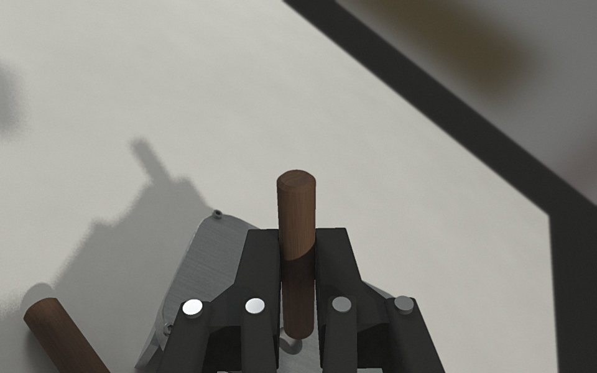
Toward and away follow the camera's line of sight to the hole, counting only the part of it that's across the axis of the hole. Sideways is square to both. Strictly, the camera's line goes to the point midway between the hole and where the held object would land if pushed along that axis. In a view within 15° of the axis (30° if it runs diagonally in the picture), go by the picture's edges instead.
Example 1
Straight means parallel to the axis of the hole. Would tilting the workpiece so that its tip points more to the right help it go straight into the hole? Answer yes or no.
no
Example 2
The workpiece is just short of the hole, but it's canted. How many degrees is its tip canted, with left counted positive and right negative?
-26°
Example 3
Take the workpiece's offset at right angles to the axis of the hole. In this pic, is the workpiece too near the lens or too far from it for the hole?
Too near
